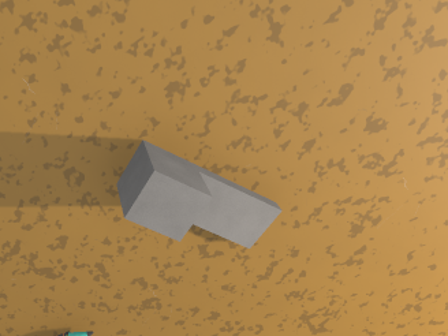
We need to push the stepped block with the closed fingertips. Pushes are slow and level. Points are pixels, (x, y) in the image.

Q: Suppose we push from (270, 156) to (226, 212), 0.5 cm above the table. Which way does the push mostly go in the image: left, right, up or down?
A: down

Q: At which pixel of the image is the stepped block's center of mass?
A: (180, 195)

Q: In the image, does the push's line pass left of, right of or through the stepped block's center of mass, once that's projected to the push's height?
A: Right of it

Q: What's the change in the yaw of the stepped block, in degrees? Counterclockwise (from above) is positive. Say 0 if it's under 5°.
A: -23
